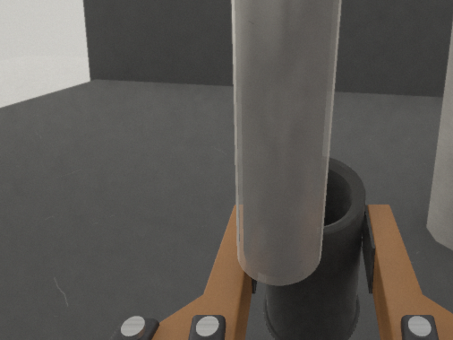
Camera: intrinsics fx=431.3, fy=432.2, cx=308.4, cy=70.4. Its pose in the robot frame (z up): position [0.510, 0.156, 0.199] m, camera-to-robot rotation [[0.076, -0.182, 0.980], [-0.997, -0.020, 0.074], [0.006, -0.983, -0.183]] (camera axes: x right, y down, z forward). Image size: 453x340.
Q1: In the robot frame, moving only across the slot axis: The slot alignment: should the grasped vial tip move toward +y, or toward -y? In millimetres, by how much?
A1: -y, 6.4 mm
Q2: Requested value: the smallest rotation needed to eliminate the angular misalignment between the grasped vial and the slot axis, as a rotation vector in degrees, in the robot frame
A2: [-2, -7, -1]
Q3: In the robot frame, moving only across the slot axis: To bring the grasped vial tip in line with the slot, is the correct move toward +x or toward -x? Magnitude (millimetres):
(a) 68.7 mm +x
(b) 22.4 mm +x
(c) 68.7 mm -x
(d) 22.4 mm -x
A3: b
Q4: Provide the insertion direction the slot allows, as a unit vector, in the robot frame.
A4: [0.33, 0.02, -0.94]
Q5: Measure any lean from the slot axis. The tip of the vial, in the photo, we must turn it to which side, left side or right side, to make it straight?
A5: right
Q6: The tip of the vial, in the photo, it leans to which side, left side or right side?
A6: left
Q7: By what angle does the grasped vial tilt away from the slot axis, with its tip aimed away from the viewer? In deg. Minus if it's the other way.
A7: -7
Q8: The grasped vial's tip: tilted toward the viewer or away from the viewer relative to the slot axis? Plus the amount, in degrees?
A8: Toward, 7 degrees
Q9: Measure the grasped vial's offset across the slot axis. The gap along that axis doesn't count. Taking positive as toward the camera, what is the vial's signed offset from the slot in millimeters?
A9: +22.8 mm
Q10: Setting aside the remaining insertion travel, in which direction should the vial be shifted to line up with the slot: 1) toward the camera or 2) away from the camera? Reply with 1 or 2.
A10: 2
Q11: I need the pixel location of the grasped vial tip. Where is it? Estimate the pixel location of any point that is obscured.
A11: [279, 253]
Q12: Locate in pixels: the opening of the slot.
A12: [312, 190]
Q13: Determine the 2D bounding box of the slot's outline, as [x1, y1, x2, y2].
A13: [271, 162, 352, 222]
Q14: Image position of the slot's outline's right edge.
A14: [352, 189]
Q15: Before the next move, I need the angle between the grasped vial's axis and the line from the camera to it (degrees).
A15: 44 degrees
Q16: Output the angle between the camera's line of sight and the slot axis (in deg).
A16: 44 degrees
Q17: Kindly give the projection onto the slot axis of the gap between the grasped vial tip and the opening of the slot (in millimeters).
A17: 2.5 mm
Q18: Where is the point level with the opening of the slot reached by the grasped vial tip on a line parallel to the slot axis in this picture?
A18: [279, 259]
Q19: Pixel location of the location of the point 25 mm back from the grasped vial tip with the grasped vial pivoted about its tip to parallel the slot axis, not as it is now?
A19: [275, 177]
